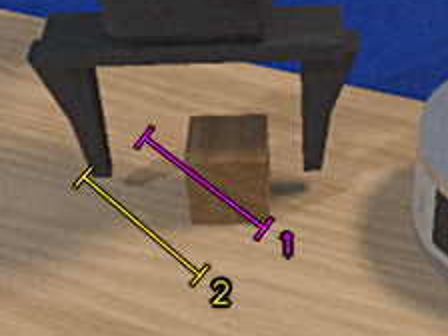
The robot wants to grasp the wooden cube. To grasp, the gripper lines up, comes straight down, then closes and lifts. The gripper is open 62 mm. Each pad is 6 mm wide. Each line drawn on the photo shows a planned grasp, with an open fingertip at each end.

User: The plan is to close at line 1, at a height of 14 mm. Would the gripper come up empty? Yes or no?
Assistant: Yes
